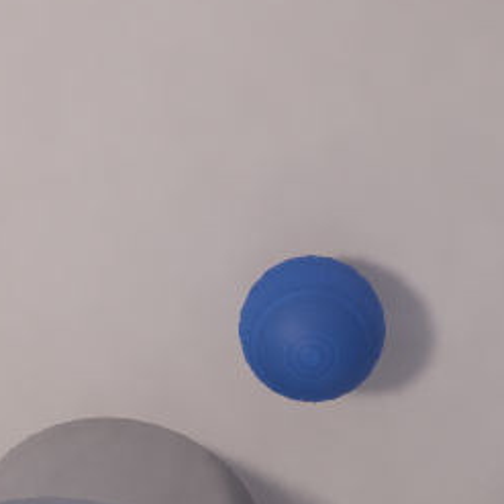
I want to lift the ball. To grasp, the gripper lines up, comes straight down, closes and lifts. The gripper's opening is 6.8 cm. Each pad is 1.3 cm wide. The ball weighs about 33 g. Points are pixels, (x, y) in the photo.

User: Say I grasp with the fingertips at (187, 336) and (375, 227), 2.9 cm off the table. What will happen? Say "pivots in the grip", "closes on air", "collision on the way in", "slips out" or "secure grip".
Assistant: slips out
